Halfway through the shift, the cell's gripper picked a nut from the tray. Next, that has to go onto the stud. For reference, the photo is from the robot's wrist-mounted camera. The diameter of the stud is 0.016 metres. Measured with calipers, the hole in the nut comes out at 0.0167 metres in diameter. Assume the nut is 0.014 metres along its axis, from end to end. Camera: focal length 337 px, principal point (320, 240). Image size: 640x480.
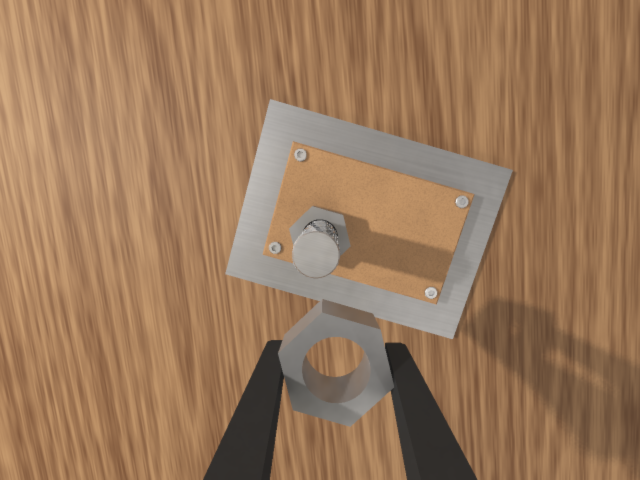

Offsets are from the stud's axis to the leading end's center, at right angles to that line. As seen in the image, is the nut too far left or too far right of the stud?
Too far right
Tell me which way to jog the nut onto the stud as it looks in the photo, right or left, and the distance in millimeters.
Left, 6.7 millimeters
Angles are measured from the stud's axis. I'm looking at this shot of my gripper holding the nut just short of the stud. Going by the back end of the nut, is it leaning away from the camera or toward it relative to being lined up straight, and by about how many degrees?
Toward the camera, 2.9°
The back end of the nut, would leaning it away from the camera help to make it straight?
Yes
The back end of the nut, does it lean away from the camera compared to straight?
No
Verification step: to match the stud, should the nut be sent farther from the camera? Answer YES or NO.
NO
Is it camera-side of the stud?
No.
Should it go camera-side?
Yes.
